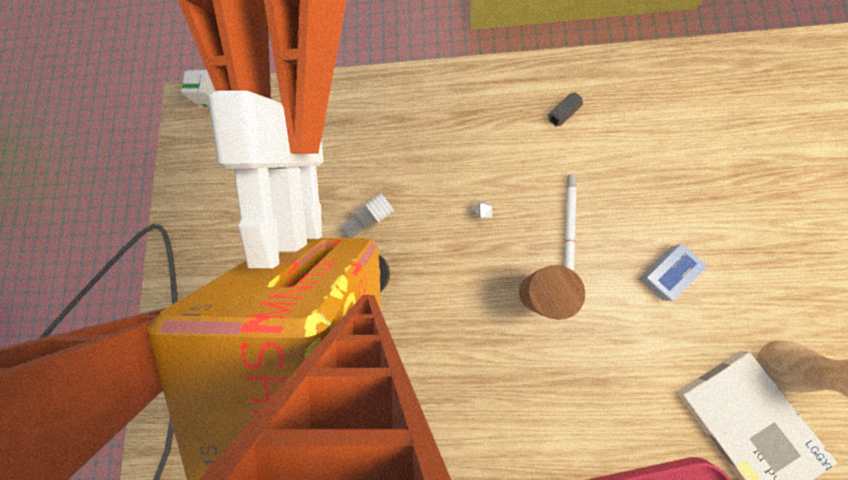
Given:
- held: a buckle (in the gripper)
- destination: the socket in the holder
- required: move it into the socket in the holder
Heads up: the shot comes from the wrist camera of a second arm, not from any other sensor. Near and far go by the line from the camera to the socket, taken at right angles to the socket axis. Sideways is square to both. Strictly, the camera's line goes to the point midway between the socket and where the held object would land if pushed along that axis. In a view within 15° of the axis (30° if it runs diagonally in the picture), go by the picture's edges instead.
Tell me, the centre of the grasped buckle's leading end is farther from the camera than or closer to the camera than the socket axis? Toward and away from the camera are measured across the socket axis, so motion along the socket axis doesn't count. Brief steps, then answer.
Leading end at (291, 249), socket at (310, 258)
Gap along the axis ≈ 2.7 mm
Pushed straight in, it lands at (292, 258)
Its miss has a component of 2.6 px farther from the camera
Scale that way ≈ 1.13 px/mm
Offset = 2.6 / 1.13 = 2.3 mm
Answer: Farther

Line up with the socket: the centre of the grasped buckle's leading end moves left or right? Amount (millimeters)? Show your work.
Leading end at (291, 249), socket at (310, 258)
Gap along the axis ≈ 2.7 mm
Pushed straight in, it lands at (292, 258)
Its miss has a component of 18.3 px left
Scale that way ≈ 3.92 px/mm
Offset = 18.3 / 3.92 = 4.7 mm
Answer: Right, 4.7 mm

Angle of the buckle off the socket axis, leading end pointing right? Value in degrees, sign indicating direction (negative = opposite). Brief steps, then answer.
Leading end at (291, 249)
30 mm back along its center line: (278, 133)
If it were straight, that would be at (276, 132)
The difference has a component of 1.5 px right
At about 4.37 px/mm, that's 1.5 / 4.37 = 0.3 mm
Its back end leans asin(0.3 / 30) = 1° that way, so its leading end points left
Answer: -1

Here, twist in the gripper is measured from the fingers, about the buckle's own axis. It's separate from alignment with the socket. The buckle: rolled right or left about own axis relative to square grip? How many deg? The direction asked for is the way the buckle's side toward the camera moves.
Right, 10°

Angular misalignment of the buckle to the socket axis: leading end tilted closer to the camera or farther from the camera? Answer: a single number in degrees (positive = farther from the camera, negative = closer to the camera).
-3
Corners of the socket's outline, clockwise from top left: (263, 286), (322, 239), (342, 240), (293, 287)
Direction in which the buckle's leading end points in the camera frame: [0.01, 0.97, 0.23]
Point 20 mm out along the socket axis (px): (302, 184)
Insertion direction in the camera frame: [0.01, 0.96, 0.28]
